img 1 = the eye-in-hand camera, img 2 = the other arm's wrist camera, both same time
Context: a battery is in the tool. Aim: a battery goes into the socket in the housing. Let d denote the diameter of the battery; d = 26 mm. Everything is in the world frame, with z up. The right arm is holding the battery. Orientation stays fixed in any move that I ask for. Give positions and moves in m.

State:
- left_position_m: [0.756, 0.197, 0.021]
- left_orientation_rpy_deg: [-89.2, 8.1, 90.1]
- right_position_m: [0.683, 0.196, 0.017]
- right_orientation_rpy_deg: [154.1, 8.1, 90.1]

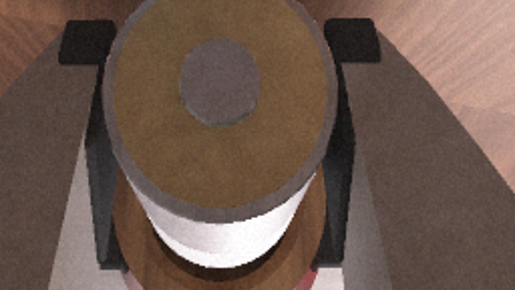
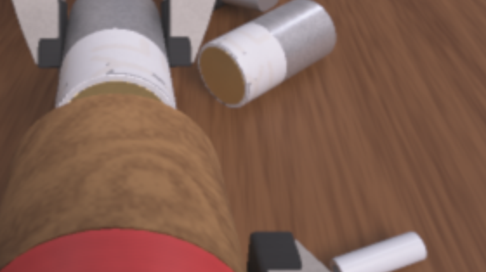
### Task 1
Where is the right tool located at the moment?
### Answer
[0.683, 0.196, 0.017]
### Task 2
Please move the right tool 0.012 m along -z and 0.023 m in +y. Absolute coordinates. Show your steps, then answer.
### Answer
Now at [0.683, 0.196, 0.017]
Move by [0.000, 0.023, -0.012]
x: 0.683 + 0.000 = 0.683
y: 0.196 + 0.023 = 0.219
z: 0.017 - 0.012 = 0.005
Answer: [0.683, 0.219, 0.005]
